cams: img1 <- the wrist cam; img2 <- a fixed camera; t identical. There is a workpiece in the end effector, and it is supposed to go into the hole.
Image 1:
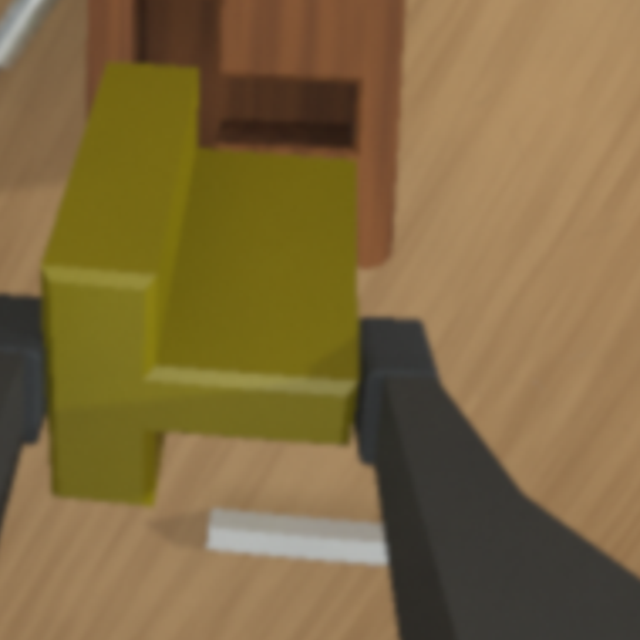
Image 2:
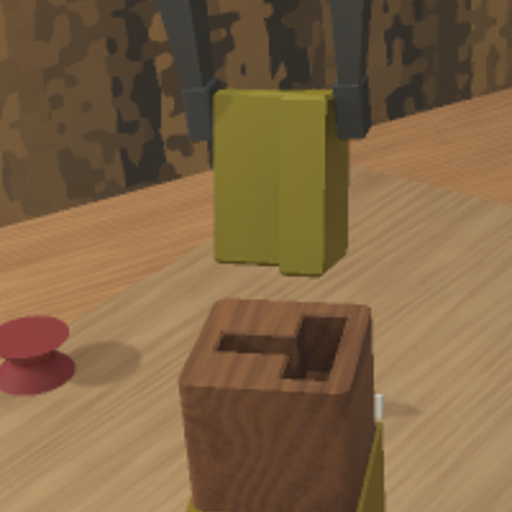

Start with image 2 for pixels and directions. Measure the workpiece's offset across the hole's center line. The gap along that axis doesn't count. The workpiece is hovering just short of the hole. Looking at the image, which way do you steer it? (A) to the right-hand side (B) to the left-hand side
B
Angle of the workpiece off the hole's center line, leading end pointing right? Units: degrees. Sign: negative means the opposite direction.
-5
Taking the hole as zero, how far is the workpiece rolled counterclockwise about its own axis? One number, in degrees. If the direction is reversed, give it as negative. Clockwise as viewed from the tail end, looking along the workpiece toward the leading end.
-2
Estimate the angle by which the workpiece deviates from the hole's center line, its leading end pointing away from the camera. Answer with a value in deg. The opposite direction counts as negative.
-18
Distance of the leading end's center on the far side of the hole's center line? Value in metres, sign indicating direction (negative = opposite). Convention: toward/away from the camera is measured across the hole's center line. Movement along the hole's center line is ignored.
0.004
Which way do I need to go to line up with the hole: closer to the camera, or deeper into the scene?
Closer to the camera.
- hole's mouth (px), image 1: (242, 112)
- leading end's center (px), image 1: (230, 176)
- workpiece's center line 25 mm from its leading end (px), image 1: (216, 277)
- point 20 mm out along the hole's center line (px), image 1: (235, 138)
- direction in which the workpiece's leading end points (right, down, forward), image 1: [0.05, -0.44, 0.90]
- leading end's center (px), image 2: (276, 264)
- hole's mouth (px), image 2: (278, 343)
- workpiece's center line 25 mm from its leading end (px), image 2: (277, 180)
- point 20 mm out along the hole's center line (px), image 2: (274, 285)
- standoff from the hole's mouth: 0.025 m
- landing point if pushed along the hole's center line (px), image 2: (282, 335)
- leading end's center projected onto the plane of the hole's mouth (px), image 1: (239, 140)
